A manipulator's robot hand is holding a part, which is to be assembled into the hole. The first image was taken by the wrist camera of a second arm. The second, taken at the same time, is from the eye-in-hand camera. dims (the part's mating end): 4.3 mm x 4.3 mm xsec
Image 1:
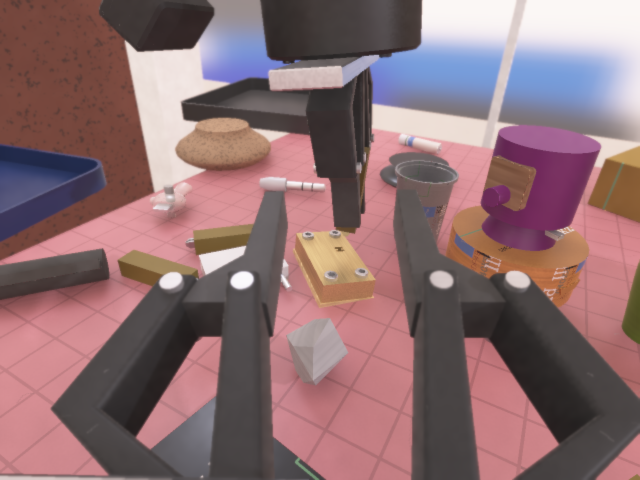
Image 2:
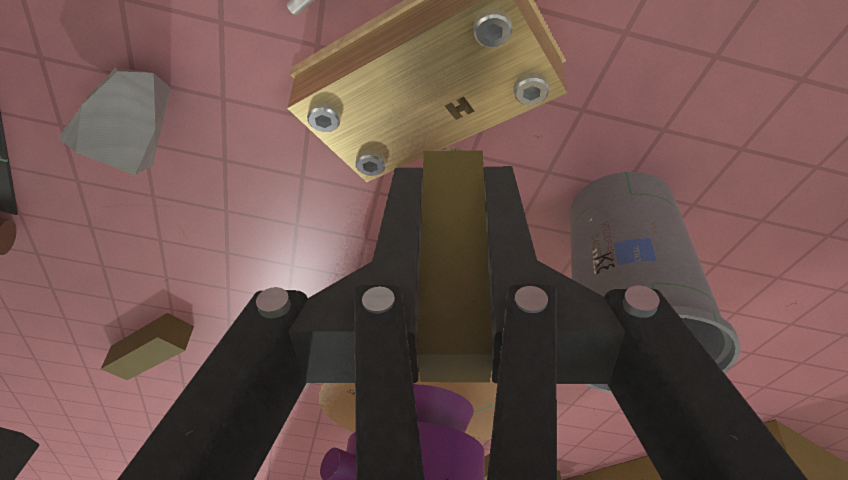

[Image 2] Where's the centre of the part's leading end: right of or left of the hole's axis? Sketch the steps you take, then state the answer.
Leading end at (453, 151), hole at (459, 108)
Gap along the axis ≈ 9.9 mm
Pushed straight in, it lands at (452, 117)
Its miss has a component of 7.0 px left
Scale that way ≈ 4.78 px/mm
Offset = 7.0 / 4.78 = 1.5 mm
So: Left
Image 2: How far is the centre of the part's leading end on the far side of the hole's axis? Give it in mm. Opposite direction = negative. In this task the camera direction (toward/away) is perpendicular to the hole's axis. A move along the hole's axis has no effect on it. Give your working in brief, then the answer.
Image 2: leading end at (453, 151), hole at (459, 108)
Image 1: leading end at (345, 235), hole at (339, 249)
Let g be the gap along the axis, d the offset away from image 2's camera, and s the offset to the right in image 2
s ≈ -1.5 mm
In image 2 it looks 8.4 mm out along the axis: 0.66 g + 0.75 d + 0.01 s = 8.4
In image 1 it looks 7.7 mm out along the axis: 0.86 g - 0.05 d + 0.5 s = 7.7
Solving: g = 10.0 mm, d = 2.4 mm
So: 2.4
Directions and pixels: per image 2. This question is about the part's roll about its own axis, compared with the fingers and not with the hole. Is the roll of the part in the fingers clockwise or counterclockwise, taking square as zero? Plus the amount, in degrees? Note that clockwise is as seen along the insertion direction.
0 deg
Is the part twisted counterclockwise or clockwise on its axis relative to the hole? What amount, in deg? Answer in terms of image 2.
Clockwise, 31 deg
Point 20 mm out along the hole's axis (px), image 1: (344, 216)
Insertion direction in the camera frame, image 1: [-0.10, 0.87, 0.49]
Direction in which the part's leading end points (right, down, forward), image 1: [-0.10, 0.87, 0.49]
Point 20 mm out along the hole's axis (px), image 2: (461, 180)
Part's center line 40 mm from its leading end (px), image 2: (454, 328)
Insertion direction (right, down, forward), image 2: [0.02, -0.81, 0.59]
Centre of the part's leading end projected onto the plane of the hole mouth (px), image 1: (343, 251)
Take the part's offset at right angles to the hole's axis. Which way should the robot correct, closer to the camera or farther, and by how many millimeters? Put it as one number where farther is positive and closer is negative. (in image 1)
+1.7 mm
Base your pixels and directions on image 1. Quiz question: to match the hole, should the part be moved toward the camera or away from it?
Away from it
